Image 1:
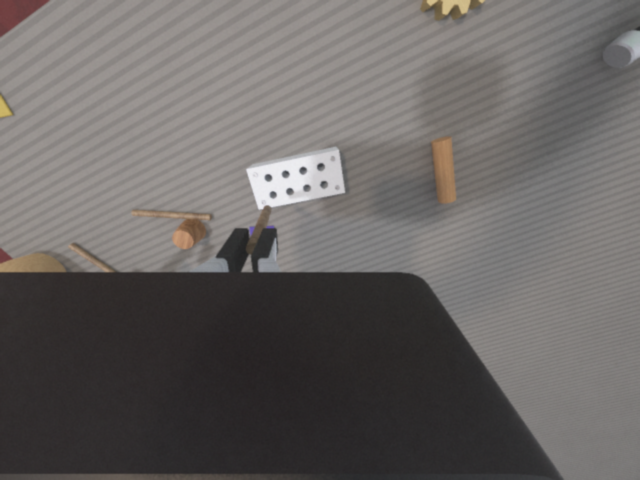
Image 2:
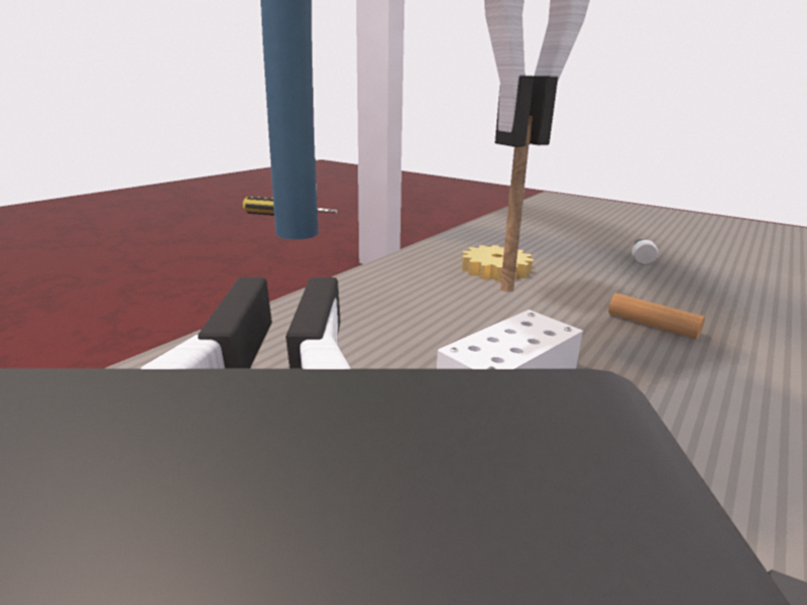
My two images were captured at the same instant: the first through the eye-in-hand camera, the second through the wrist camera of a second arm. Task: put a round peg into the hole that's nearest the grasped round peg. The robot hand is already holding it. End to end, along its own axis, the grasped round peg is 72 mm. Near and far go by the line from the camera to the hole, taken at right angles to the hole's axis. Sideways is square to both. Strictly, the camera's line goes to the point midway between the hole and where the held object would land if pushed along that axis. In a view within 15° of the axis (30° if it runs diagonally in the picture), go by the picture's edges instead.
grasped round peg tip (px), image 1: x=267, y=209
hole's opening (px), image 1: x=273, y=195
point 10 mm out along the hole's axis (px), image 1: x=271, y=198
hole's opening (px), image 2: x=497, y=359
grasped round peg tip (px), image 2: x=506, y=290
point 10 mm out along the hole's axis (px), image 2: x=499, y=340
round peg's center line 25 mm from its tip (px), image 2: x=512, y=233
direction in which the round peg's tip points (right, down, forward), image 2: [-0.04, 0.96, 0.28]
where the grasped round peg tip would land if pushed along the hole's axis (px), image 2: x=499, y=359
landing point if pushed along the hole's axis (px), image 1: x=274, y=195
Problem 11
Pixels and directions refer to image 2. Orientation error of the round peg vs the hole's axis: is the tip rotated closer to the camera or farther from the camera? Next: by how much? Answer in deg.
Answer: 7° closer
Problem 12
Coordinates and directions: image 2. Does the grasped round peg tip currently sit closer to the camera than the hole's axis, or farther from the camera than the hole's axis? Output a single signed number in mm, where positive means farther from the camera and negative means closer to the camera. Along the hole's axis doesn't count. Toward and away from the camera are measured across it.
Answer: 0.6
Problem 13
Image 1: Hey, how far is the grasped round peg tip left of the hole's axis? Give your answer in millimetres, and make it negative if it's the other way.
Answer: -0.7
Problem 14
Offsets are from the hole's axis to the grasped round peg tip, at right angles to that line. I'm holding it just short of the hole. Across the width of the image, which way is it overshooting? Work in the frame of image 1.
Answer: To the right.
